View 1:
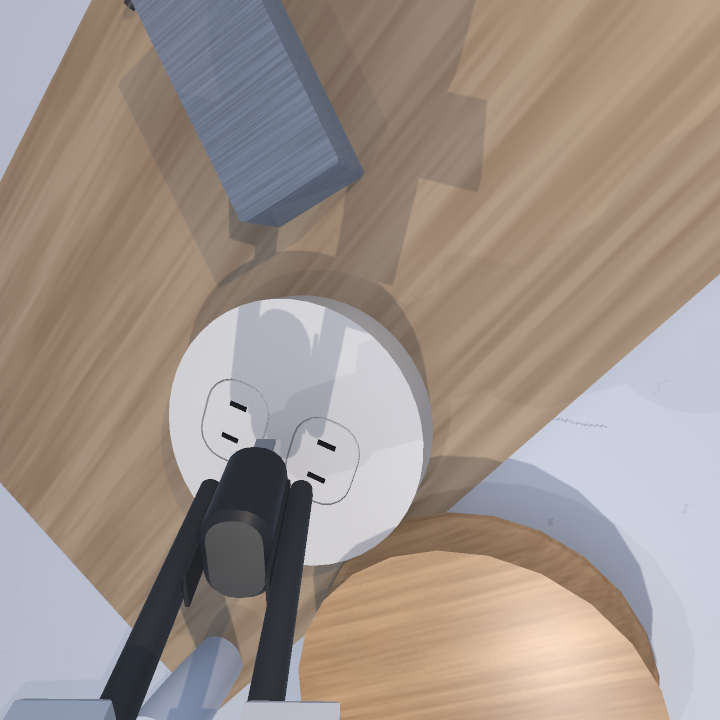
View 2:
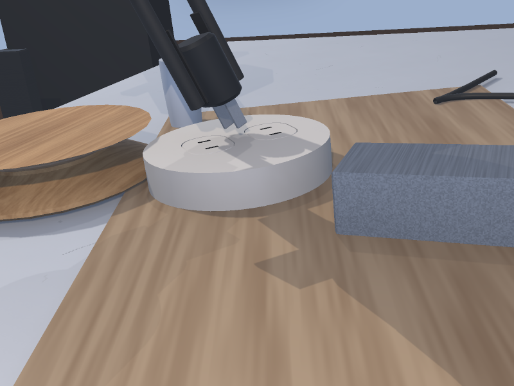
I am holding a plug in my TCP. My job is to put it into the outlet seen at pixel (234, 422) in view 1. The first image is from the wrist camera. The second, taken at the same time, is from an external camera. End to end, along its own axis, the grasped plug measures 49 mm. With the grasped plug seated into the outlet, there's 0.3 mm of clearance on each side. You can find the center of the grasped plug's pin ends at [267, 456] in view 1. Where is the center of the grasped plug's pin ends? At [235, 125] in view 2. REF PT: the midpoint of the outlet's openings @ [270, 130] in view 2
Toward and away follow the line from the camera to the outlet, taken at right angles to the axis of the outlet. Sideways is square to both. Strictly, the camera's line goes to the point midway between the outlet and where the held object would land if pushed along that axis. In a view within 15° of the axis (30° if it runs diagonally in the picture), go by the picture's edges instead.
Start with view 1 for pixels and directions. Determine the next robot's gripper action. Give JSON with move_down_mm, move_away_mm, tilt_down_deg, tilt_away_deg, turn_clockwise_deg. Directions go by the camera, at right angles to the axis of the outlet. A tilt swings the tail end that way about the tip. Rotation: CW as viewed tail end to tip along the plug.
{"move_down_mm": -16.3, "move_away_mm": 7.7, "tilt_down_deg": -19, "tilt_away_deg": 8, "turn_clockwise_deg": 16}
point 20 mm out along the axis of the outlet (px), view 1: [201, 440]
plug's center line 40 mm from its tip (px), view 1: [242, 537]
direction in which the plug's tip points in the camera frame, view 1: [0.00, -0.38, 0.93]
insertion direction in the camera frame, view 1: [0.30, -0.18, 0.94]
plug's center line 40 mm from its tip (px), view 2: [198, 56]
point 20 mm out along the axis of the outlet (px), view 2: [266, 93]
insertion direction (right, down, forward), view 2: [0.10, 0.92, 0.37]
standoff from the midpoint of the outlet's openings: 5.5 mm
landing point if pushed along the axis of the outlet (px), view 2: [236, 136]
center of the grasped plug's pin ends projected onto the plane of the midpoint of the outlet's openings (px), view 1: [274, 450]
